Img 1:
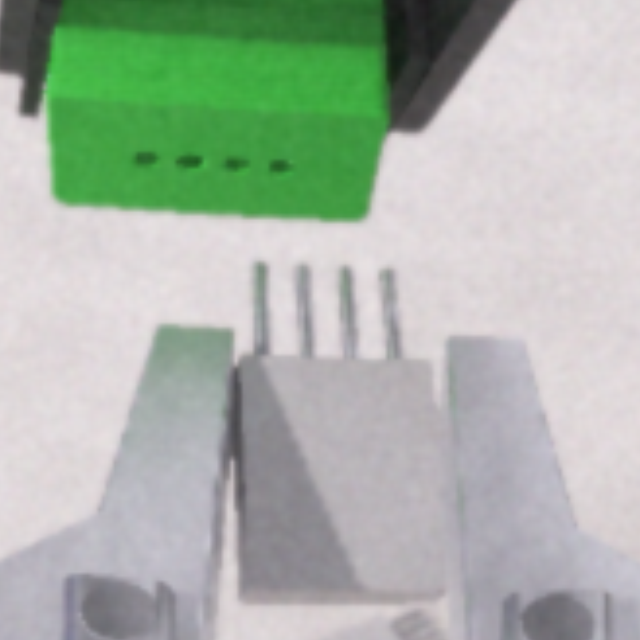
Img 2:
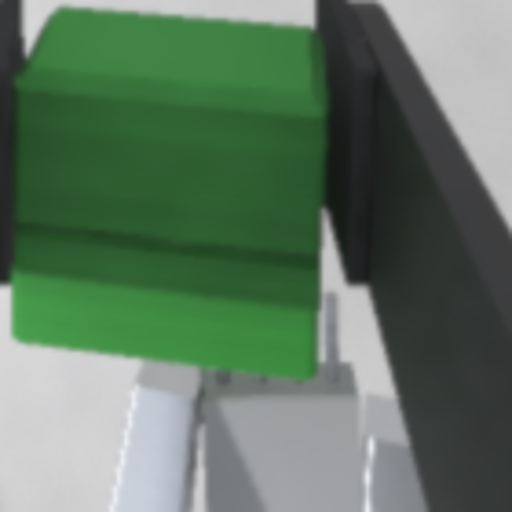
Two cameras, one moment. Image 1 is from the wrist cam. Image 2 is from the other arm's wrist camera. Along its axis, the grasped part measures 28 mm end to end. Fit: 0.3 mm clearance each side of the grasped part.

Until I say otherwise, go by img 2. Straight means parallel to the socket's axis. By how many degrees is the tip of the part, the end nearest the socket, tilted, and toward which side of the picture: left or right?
3.3° to the left

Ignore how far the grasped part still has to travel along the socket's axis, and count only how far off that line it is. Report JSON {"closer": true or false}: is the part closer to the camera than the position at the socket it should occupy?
{"closer": false}

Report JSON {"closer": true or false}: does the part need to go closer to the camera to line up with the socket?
{"closer": true}

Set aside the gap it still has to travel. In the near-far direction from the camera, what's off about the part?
It's too far from the camera.

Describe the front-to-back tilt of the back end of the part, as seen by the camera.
Leaning away from the camera

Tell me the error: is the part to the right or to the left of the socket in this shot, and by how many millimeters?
To the right, 9.6 millimeters

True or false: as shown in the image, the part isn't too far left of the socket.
True

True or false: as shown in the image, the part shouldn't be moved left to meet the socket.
False
